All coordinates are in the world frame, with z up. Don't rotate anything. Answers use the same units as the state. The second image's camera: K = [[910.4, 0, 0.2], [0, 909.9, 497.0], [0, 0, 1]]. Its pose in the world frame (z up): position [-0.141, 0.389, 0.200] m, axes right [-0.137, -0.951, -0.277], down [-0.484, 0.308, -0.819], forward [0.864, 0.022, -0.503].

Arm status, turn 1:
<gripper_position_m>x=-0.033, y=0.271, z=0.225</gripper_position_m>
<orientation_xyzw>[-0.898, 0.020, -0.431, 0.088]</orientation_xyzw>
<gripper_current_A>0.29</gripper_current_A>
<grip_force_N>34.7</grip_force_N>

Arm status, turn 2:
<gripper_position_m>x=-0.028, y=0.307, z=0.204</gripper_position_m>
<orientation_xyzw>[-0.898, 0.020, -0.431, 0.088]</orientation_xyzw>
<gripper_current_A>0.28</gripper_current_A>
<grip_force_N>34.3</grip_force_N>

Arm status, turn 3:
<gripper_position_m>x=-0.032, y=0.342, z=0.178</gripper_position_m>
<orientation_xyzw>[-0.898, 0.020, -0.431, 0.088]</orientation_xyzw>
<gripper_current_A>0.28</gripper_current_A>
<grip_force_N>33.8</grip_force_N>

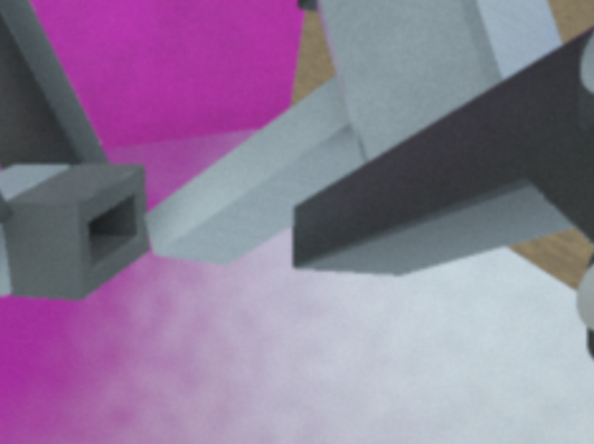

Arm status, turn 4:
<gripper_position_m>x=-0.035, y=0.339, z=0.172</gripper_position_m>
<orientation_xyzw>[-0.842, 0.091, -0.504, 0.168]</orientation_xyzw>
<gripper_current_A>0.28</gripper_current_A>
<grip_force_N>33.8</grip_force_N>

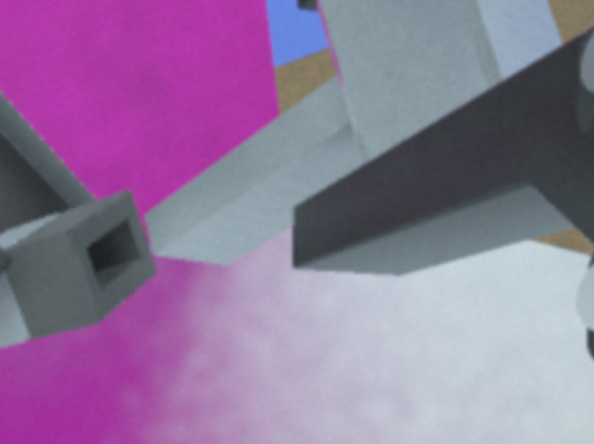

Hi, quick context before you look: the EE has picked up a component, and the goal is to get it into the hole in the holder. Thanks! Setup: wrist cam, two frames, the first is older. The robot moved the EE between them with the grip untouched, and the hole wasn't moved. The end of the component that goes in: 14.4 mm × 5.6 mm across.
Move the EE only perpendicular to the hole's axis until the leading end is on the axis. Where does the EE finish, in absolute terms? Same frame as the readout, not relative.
x=-0.034, y=0.338, z=0.173
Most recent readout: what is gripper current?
0.28 A
